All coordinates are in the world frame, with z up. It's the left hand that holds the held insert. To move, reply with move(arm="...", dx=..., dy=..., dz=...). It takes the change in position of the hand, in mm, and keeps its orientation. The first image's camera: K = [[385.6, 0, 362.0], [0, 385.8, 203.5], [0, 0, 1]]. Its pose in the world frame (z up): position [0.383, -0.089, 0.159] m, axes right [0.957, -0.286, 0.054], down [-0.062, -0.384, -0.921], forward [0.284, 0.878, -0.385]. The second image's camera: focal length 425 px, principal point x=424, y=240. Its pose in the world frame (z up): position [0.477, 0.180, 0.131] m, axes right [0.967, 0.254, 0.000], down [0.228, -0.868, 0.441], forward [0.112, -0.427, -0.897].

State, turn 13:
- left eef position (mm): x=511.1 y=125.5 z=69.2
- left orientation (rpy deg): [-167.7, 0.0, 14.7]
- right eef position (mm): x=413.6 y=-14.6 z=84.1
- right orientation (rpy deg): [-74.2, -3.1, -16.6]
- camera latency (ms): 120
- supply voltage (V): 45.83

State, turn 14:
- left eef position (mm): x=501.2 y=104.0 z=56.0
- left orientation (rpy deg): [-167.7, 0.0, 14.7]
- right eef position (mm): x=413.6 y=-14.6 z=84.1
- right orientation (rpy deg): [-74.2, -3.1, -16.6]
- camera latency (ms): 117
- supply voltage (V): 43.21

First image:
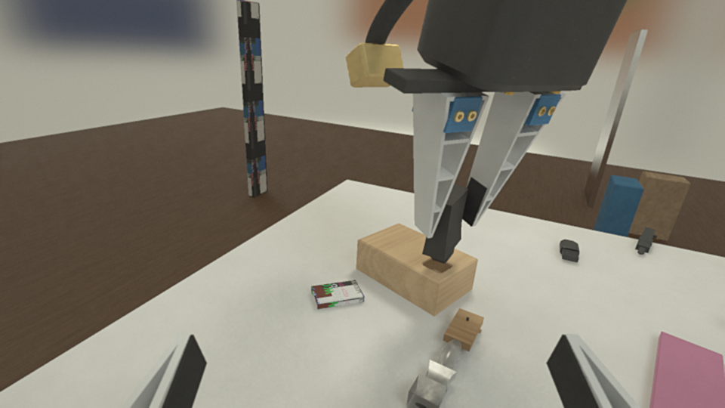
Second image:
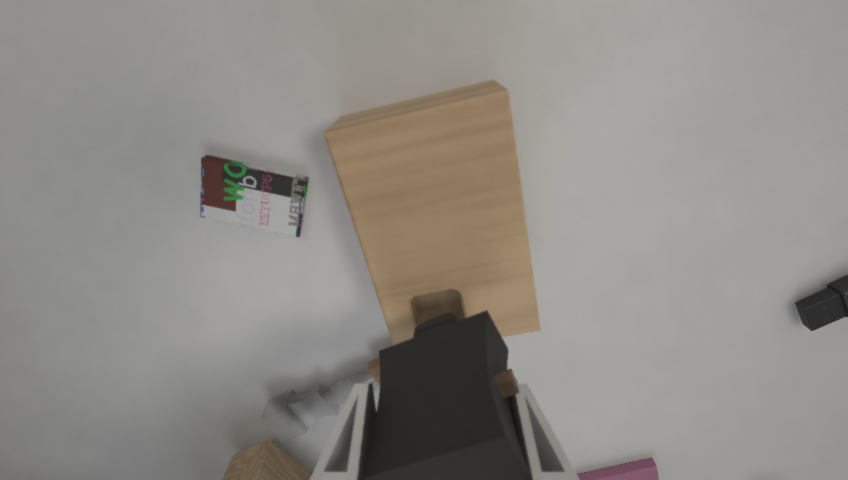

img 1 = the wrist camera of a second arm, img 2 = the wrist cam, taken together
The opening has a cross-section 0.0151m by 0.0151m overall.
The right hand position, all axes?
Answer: x=413.6 y=-14.6 z=84.1
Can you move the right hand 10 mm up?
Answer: move(arm="right", dx=0.0, dy=0.0, dz=10.0)
